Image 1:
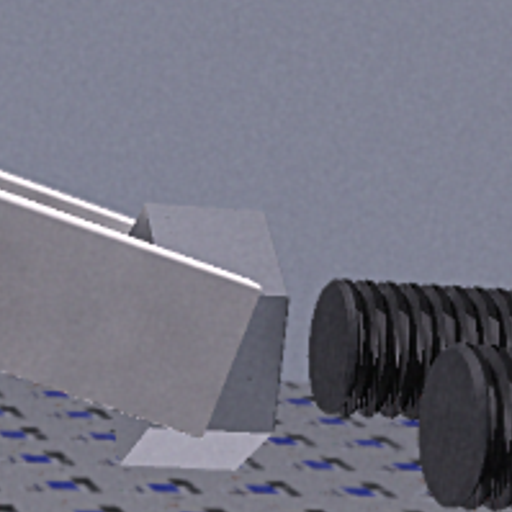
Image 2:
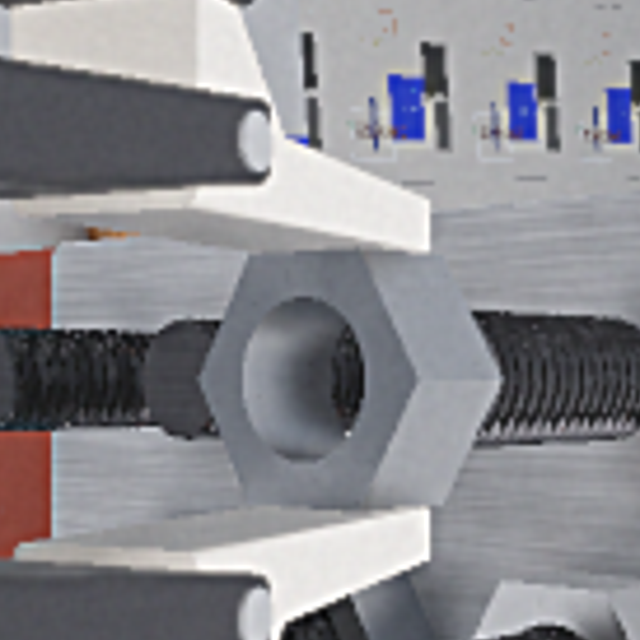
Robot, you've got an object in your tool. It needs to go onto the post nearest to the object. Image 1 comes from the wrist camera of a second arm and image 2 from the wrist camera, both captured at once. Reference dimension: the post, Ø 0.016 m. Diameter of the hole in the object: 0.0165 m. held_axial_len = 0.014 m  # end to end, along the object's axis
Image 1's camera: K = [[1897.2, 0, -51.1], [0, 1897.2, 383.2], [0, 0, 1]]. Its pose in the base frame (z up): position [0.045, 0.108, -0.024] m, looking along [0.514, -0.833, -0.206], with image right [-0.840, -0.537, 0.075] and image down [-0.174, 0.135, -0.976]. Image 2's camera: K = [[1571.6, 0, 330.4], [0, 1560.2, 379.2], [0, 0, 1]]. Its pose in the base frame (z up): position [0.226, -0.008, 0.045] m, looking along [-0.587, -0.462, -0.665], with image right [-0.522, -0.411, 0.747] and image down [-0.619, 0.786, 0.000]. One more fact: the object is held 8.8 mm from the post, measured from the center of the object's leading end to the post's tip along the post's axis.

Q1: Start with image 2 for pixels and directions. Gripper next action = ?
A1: It's lined up and straight, so slide it straight on.
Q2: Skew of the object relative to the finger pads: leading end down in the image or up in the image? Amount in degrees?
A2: 0°
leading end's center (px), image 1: (251, 342)
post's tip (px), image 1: (327, 346)
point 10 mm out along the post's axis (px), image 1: (240, 341)
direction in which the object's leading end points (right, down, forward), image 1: [0.99, 0.05, 0.11]
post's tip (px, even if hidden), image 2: (440, 379)
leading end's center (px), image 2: (389, 379)
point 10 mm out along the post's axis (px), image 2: (381, 379)
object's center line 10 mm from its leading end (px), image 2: (325, 379)
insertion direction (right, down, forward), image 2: [0.66, 0.00, 0.75]
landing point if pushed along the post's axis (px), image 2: (440, 379)
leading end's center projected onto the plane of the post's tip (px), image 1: (327, 346)
